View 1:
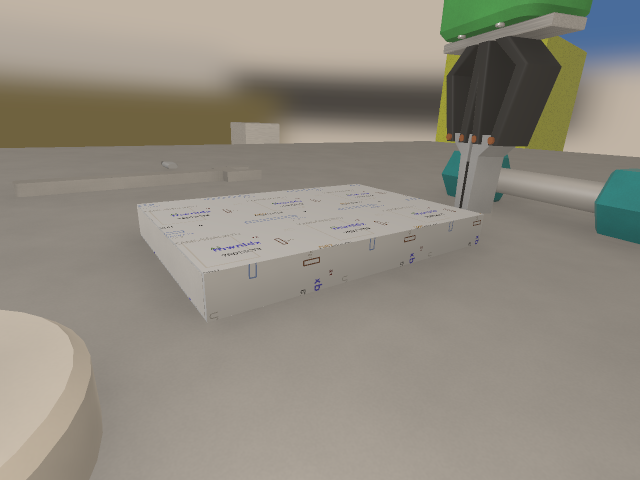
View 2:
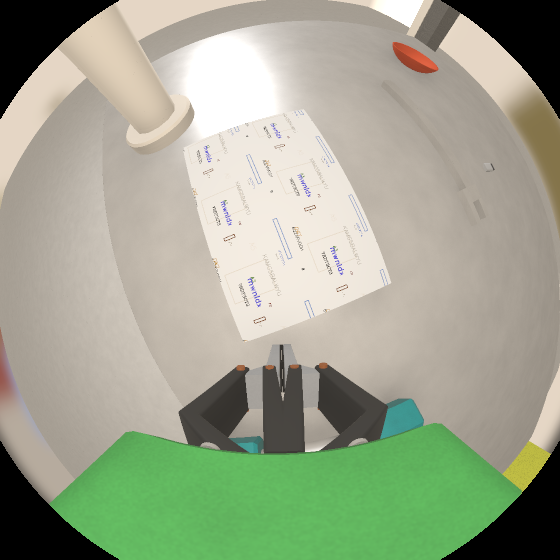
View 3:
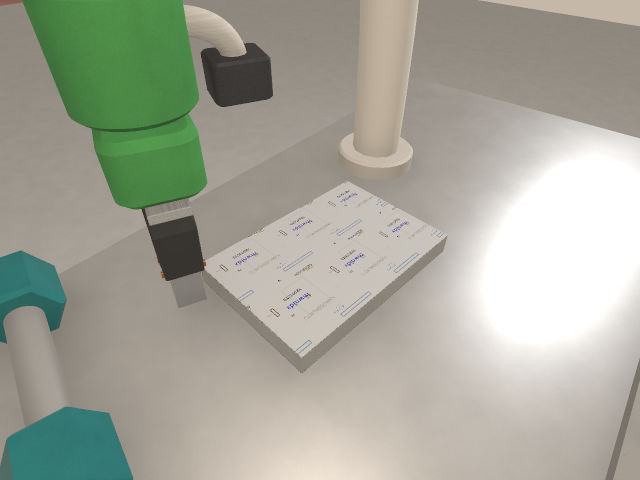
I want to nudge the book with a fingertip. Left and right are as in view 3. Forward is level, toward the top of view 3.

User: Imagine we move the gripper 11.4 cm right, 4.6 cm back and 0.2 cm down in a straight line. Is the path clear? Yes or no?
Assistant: No
